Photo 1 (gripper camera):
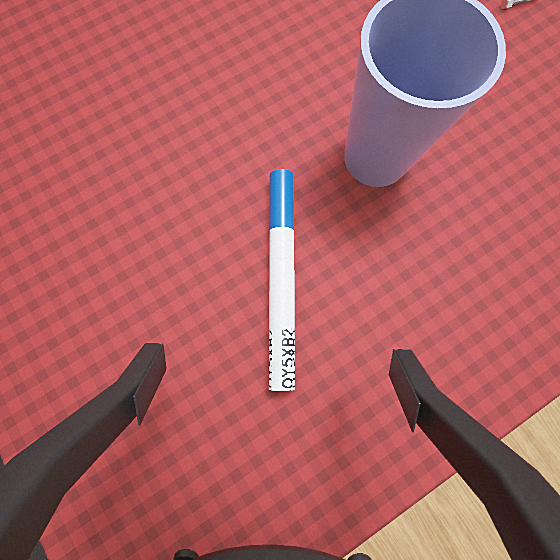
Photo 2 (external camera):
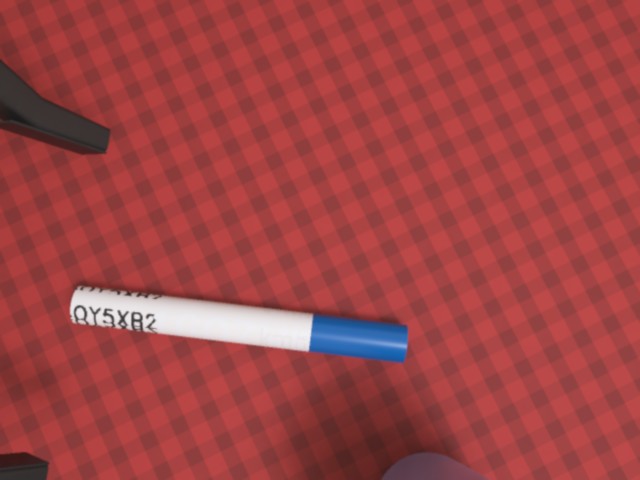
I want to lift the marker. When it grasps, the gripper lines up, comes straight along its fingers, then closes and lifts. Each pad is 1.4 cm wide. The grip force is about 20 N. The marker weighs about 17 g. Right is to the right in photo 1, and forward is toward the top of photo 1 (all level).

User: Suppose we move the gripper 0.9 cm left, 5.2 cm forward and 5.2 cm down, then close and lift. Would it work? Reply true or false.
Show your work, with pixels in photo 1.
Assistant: Open fingertips: (181, 269) and (346, 273)
Their height above the table: 1.8 cm
Way in: clear.
The fingers overlap it by 0.2 cm from their tips.
They meet a corner or a slope.
That's too steep for friction to hold.
Answer: false
